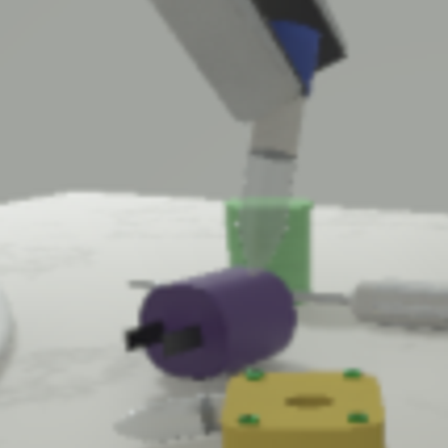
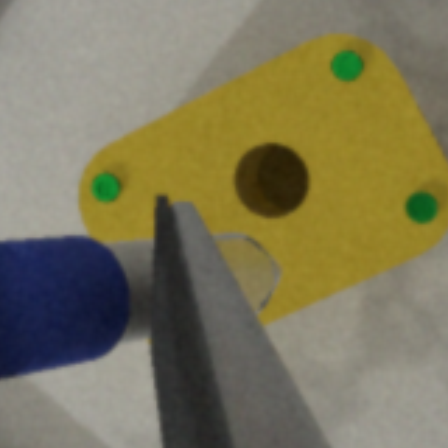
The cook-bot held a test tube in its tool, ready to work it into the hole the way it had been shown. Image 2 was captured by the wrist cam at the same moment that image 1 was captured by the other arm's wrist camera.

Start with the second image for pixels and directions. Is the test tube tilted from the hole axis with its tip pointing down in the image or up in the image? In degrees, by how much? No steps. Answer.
down, 1°
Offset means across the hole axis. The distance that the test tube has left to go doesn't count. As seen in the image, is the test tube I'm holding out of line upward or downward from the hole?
downward
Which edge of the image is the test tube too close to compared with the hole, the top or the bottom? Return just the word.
bottom
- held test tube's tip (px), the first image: (254, 273)
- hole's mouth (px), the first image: (309, 401)
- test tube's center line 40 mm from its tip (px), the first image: (284, 73)
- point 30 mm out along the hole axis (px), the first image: (306, 252)
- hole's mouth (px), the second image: (271, 180)
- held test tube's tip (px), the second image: (272, 271)
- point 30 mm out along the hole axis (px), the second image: (233, 188)
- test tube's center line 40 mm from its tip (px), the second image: (55, 301)
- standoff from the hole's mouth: 25.9 mm
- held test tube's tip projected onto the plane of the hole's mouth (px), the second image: (299, 251)
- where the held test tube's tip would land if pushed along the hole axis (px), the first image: (259, 401)
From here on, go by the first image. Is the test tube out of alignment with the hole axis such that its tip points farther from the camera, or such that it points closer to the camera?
closer
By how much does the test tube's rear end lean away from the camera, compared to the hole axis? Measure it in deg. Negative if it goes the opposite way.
18
